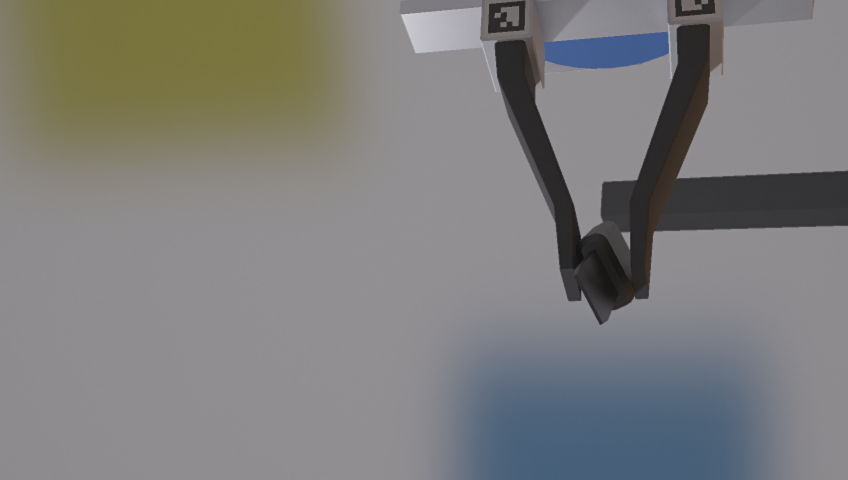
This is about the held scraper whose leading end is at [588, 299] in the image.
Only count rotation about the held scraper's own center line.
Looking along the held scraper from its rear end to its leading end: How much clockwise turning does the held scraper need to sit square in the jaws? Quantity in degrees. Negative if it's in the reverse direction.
-25
